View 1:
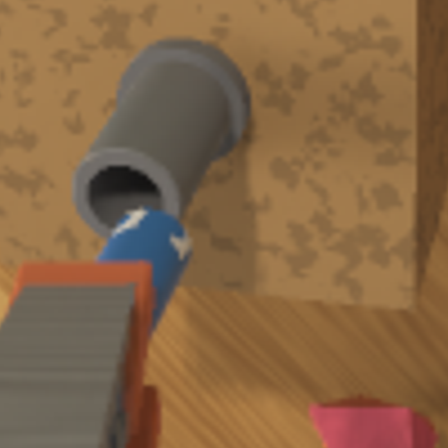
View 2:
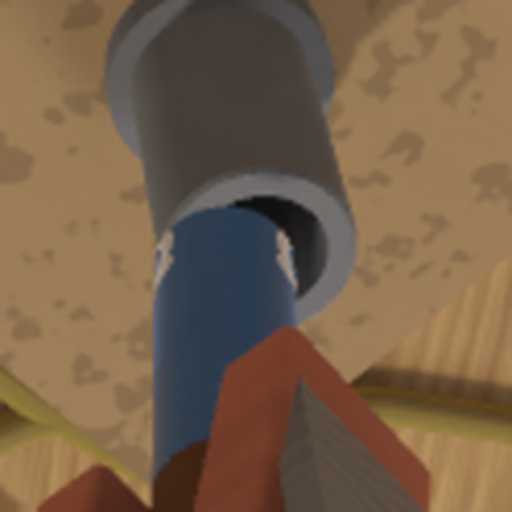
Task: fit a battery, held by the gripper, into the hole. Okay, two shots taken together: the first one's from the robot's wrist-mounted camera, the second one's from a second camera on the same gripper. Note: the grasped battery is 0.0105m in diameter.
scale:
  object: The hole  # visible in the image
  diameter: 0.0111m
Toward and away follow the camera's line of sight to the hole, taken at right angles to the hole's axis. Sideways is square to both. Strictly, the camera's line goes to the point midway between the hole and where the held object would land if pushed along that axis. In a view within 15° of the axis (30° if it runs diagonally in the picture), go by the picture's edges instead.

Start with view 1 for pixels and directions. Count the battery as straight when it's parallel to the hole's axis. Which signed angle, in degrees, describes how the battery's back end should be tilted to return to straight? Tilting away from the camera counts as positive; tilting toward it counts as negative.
+6°

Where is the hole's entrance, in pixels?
(125, 200)

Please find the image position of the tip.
(153, 243)

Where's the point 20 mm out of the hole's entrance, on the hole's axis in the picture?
(77, 281)

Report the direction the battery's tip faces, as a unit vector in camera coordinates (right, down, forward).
[0.19, -0.38, 0.91]

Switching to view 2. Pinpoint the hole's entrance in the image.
(259, 255)

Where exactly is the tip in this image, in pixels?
(224, 261)

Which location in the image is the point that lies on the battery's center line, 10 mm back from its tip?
(225, 340)

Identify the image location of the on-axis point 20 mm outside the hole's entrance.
(293, 404)

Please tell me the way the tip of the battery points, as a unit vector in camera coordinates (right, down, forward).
[-0.11, -0.51, 0.85]

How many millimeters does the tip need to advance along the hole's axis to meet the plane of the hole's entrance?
8.7 mm

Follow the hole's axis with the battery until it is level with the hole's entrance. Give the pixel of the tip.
(211, 200)

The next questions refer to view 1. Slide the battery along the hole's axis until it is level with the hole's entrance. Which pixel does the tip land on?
(172, 209)
